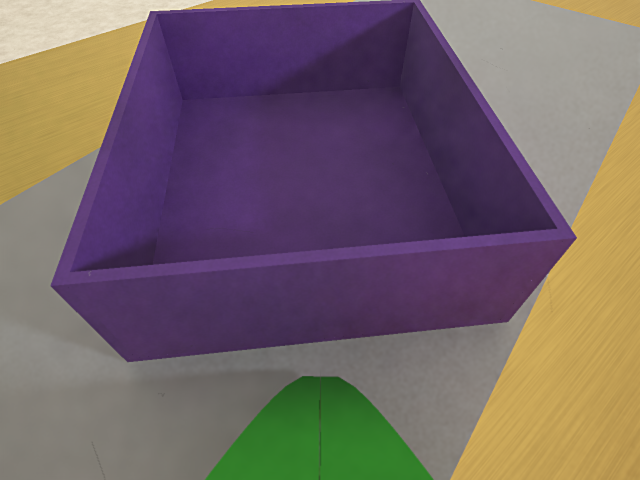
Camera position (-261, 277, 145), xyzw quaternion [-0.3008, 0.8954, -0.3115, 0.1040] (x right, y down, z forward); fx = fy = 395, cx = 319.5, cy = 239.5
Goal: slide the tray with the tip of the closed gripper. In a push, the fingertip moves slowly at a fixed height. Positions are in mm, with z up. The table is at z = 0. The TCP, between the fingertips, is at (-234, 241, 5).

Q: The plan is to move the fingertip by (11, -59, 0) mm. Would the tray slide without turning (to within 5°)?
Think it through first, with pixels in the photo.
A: The push goes from (320, 387) to (380, 261).
In the photo, it goes mostly up.
The center of mass is at (303, 158). Projected to the push's height, it's at (304, 179).
The push's line passes right of the center of mass.
Pushing up, right of the center of mass, turns it counterclockwise.
Answer: No
